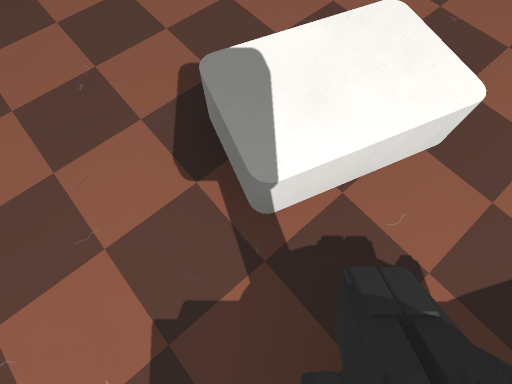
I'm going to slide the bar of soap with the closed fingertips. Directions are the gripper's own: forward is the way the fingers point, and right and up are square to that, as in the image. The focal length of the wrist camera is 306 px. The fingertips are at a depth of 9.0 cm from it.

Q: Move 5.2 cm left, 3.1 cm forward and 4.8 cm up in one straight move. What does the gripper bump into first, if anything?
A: The bar of soap

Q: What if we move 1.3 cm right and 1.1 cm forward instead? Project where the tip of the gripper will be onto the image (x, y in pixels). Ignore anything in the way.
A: (399, 276)

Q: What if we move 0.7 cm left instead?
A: (345, 299)
